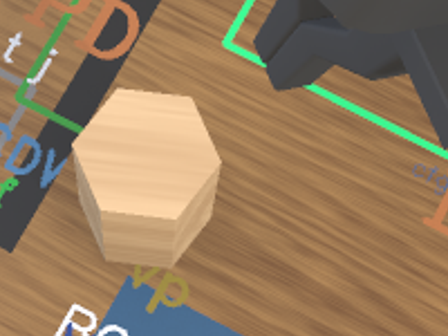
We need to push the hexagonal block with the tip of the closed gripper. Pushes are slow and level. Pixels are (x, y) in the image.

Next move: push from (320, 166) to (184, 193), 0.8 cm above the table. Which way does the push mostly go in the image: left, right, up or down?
left

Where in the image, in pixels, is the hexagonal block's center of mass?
(145, 183)

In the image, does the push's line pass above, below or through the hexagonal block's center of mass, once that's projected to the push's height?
Through it

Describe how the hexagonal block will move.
It slides along with almost no turn.
